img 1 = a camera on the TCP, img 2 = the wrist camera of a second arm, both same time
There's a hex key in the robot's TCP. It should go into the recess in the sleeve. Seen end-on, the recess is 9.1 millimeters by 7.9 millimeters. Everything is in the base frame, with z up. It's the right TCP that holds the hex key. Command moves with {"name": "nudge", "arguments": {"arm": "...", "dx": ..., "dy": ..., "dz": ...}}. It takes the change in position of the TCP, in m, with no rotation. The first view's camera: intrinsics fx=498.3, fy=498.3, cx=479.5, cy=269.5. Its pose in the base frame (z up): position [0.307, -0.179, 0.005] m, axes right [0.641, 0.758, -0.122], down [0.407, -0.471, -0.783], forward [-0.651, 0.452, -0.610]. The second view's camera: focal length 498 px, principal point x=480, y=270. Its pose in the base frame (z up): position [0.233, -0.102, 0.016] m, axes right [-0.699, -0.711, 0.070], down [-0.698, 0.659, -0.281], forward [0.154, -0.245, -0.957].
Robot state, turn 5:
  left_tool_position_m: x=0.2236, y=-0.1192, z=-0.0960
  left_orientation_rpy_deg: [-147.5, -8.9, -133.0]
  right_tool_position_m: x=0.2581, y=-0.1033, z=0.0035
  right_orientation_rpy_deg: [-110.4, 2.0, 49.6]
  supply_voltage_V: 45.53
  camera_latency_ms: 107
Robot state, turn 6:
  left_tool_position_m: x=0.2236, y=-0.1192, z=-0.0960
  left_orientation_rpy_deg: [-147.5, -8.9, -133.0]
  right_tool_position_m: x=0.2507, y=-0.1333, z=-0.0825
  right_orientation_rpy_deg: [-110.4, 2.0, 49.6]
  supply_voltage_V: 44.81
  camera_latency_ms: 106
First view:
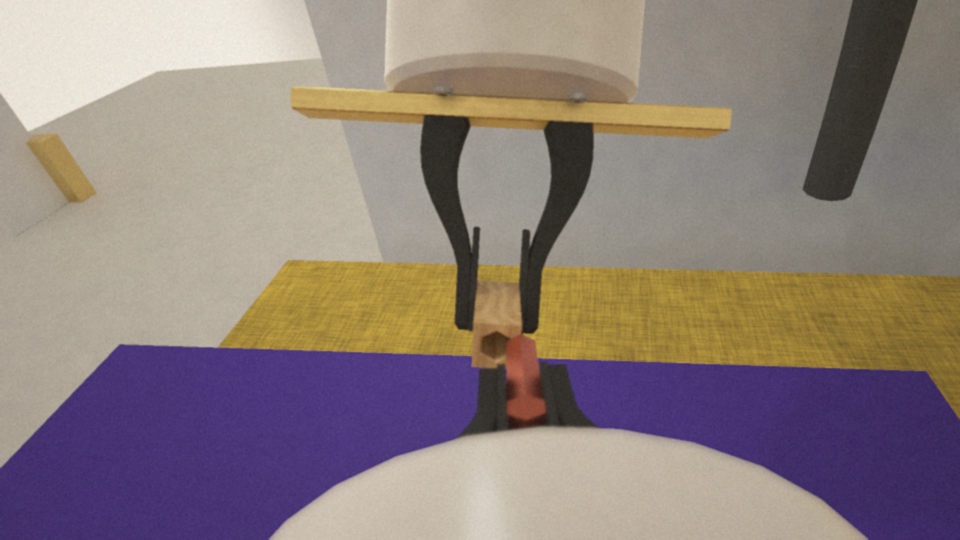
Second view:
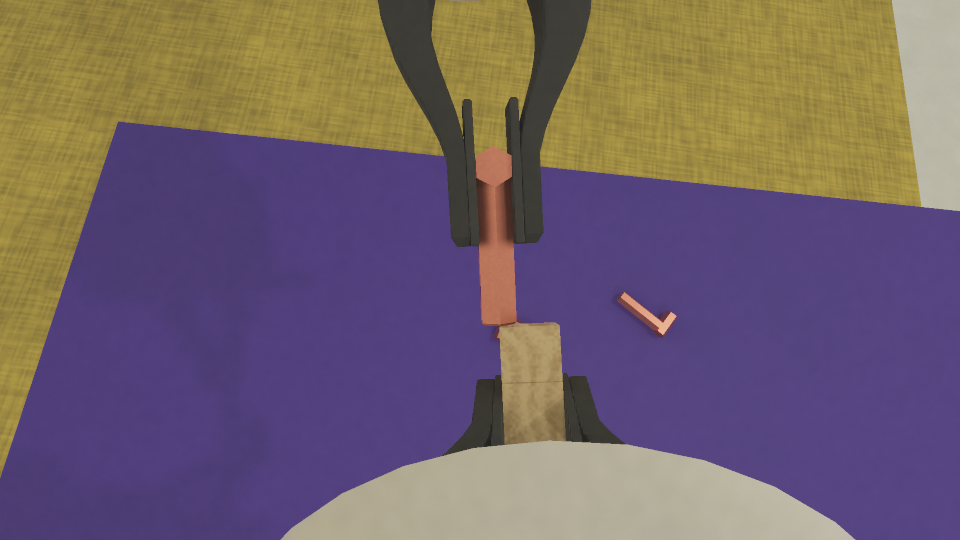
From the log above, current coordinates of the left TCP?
x=0.2236, y=-0.1192, z=-0.0960
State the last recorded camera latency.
106 ms
